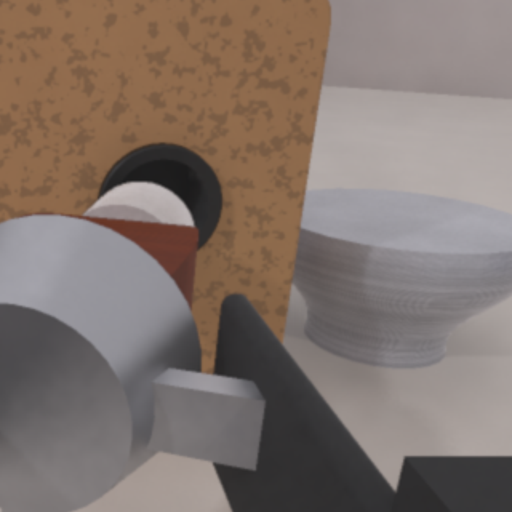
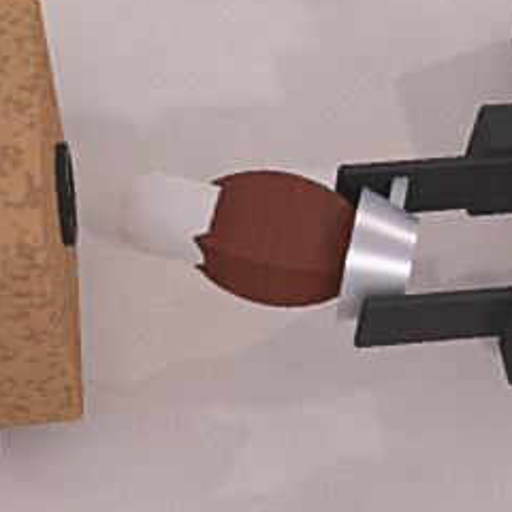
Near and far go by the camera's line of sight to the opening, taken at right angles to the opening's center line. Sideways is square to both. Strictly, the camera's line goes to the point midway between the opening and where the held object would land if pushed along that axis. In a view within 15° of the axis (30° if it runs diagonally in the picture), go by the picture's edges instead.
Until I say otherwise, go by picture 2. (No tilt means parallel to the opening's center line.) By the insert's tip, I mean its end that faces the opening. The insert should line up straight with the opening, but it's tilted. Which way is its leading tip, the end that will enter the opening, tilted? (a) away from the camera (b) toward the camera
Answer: a
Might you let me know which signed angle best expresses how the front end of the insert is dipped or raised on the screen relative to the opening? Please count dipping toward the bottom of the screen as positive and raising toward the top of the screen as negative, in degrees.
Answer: -16°
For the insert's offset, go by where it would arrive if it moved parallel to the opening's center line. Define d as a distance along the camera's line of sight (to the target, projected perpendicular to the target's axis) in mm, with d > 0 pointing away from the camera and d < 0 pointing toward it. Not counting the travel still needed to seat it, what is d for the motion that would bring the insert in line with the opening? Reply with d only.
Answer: 2.5
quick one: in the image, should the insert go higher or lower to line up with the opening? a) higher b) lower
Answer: a
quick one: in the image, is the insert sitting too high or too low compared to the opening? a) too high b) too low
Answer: b
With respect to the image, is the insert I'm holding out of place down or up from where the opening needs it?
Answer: down
